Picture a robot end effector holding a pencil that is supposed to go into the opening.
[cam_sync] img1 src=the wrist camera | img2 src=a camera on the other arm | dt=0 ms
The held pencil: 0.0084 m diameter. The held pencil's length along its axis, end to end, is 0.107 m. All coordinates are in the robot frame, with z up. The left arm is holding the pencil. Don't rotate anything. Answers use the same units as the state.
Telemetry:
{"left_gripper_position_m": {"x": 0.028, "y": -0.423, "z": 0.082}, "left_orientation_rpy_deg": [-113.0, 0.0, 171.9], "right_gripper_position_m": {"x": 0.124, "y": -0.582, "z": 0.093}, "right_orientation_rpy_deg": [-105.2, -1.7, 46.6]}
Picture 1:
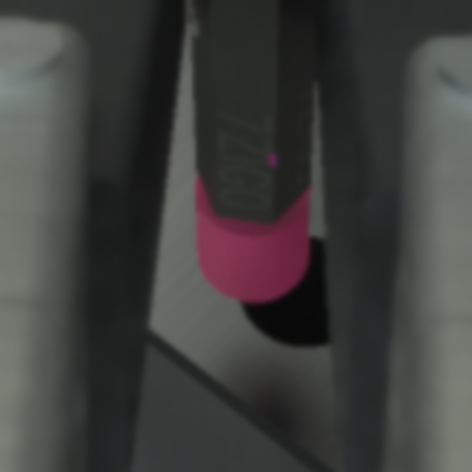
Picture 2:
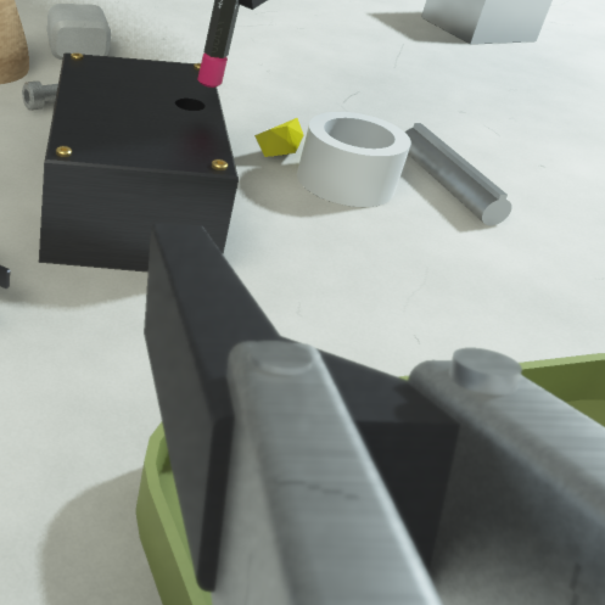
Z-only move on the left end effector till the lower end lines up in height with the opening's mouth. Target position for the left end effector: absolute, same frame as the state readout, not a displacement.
{"x": 0.028, "y": -0.423, "z": 0.073}
